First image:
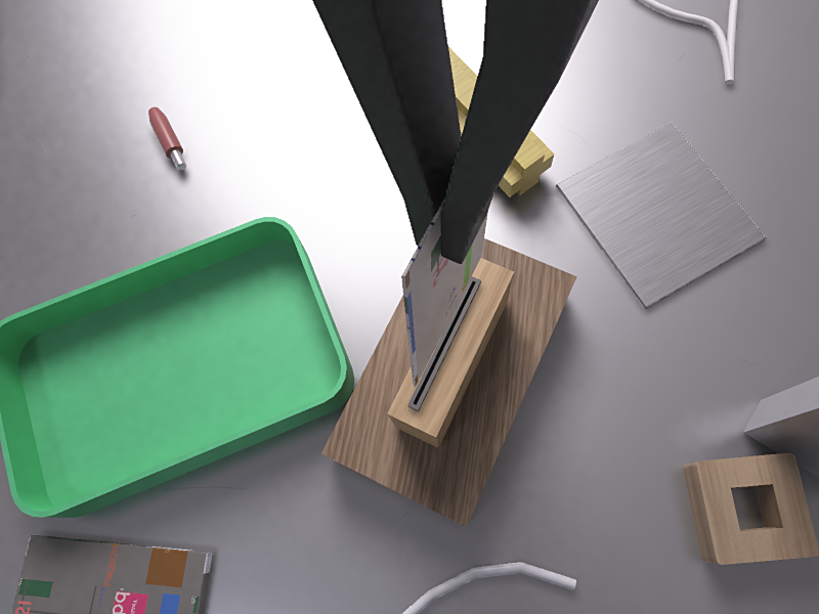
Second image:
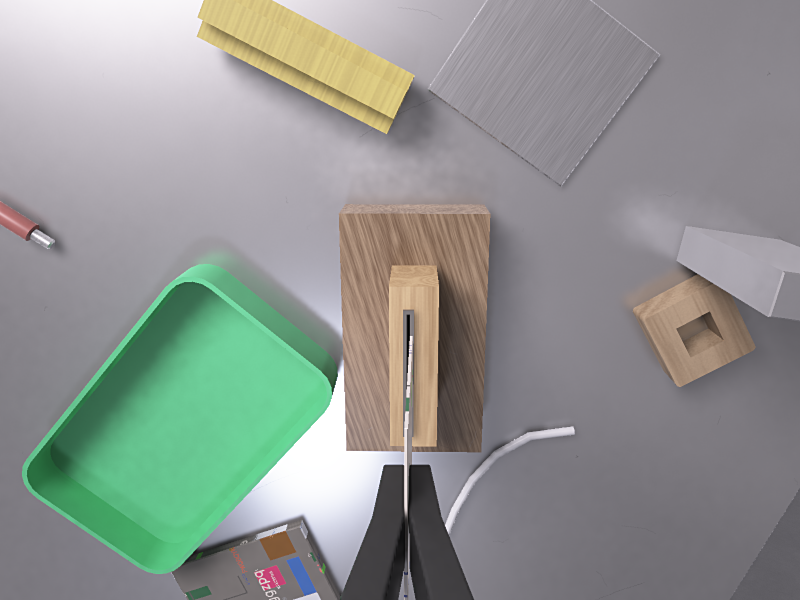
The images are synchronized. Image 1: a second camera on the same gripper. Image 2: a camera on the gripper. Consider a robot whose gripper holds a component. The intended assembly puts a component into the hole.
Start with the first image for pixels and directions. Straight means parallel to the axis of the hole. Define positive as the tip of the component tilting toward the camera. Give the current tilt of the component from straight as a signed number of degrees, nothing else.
5

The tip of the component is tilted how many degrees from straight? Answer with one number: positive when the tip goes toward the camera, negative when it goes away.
+5°
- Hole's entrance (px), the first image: [445, 341]
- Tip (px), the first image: [448, 318]
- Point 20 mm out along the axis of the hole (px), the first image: [444, 326]
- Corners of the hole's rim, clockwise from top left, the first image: [471, 282], [475, 283], [417, 403], [413, 401]
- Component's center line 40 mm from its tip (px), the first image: [451, 268]
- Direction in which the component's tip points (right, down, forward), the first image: [0.02, 0.38, 0.92]
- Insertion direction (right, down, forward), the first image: [0.06, 0.31, 0.95]
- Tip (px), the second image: [411, 404]
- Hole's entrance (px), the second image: [408, 375]
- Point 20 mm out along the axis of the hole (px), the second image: [407, 396]
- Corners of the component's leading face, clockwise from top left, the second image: [410, 339], [412, 339], [412, 466], [409, 466]
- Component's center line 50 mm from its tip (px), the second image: [408, 464]
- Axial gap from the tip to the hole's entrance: 28.9 mm
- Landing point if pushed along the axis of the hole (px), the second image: [411, 373]
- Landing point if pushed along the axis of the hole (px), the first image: [449, 340]

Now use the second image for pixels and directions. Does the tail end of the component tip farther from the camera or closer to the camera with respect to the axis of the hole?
Closer

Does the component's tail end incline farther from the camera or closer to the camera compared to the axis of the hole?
Closer
